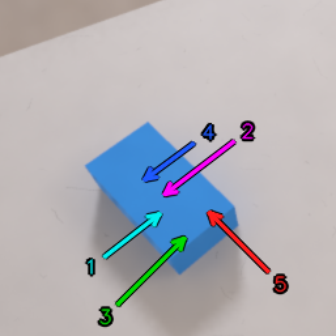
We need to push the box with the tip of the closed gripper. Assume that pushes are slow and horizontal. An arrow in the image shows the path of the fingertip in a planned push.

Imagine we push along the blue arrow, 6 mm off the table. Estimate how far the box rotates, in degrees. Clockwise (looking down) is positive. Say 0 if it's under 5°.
-34
